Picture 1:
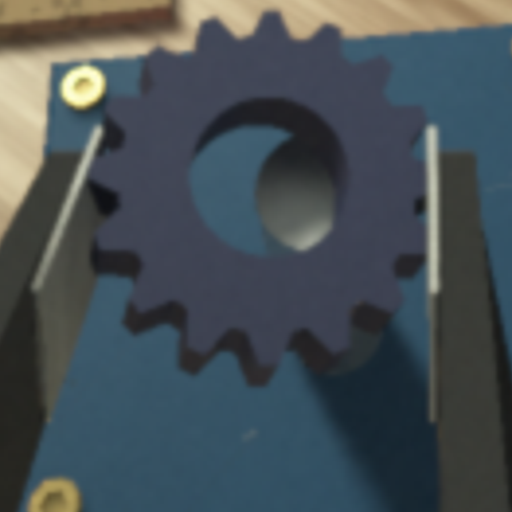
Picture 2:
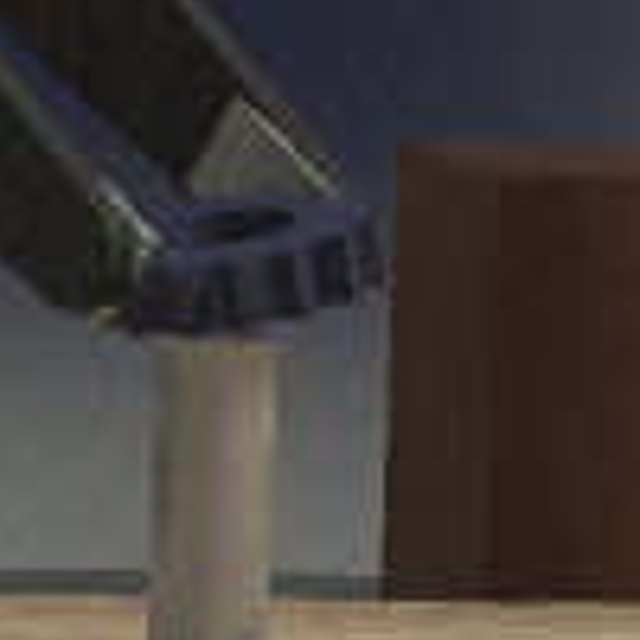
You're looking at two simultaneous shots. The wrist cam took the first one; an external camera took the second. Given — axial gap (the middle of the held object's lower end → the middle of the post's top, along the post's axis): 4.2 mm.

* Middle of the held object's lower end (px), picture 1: [259, 201]
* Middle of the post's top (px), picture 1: [316, 188]
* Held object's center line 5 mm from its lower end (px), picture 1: [266, 183]
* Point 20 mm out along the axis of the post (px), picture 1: [305, 106]
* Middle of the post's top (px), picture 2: [217, 336]
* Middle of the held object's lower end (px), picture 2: [234, 293]
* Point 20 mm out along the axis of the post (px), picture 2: [224, 156]
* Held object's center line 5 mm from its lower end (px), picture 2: [227, 250]
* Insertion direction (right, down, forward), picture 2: [-0.02, 1.00, 0.08]
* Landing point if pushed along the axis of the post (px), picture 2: [232, 331]
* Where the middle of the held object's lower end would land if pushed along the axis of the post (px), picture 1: [262, 216]
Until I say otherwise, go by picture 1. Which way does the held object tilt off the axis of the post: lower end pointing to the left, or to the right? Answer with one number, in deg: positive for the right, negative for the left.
-13
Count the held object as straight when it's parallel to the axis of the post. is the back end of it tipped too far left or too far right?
right
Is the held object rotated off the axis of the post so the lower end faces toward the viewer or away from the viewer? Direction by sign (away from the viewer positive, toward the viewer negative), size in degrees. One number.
4
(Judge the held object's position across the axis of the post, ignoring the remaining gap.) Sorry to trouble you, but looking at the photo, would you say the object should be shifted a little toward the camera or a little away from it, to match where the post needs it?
away
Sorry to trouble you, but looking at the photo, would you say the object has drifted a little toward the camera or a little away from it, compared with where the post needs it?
toward
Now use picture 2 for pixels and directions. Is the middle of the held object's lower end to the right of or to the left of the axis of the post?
Right
